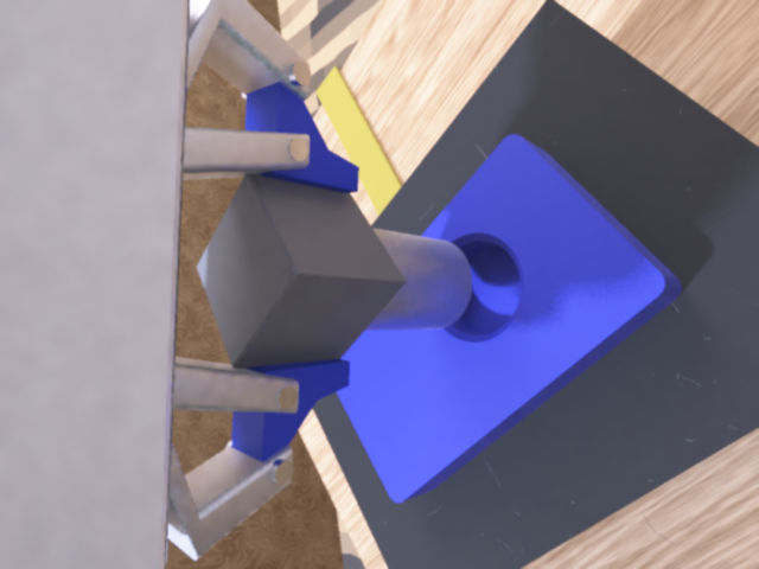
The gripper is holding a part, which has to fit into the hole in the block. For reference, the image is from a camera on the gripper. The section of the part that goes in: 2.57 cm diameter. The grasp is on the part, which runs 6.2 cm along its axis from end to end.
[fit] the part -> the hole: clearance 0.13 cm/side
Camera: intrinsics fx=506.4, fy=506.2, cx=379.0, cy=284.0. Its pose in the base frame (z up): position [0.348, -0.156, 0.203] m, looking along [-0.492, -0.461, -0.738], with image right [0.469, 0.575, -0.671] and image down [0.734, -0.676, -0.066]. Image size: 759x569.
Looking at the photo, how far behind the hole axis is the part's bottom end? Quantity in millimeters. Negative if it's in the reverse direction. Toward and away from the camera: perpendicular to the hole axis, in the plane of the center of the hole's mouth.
+6.3
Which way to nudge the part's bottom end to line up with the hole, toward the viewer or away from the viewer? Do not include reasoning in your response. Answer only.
toward
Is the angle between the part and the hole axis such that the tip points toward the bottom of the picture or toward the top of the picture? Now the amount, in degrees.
1° up
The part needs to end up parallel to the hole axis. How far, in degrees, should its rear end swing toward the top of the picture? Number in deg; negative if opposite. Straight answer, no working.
+1
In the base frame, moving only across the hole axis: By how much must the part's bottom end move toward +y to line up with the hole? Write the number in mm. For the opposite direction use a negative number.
+4.5
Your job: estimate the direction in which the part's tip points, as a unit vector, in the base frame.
[0.03, 0.05, -1.00]
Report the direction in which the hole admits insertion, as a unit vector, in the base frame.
[0.00, 0.00, -1.00]
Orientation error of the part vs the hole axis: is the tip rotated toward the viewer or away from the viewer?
toward
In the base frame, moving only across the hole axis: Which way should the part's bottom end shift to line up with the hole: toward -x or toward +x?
+x
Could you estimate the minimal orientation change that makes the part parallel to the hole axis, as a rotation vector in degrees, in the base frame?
[-3, 1, 0]
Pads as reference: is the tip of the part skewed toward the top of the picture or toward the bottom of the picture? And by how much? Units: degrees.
1° down
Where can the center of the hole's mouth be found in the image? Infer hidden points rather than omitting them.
(473, 287)
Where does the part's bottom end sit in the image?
(435, 284)
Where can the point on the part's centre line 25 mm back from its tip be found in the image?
(372, 279)
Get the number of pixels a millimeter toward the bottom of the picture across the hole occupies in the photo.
3.4
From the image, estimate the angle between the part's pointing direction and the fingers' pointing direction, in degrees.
3
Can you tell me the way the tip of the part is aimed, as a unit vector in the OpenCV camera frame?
[0.71, 0.05, 0.70]
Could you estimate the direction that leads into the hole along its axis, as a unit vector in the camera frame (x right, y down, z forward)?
[0.67, 0.07, 0.74]
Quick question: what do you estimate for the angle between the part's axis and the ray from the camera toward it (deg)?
39
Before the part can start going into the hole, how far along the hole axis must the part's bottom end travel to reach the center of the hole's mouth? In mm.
10.2 mm
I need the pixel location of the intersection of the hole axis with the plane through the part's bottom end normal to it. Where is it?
(453, 285)
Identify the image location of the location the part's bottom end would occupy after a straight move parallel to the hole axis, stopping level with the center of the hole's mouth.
(455, 286)
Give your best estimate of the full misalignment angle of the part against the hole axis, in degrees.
3
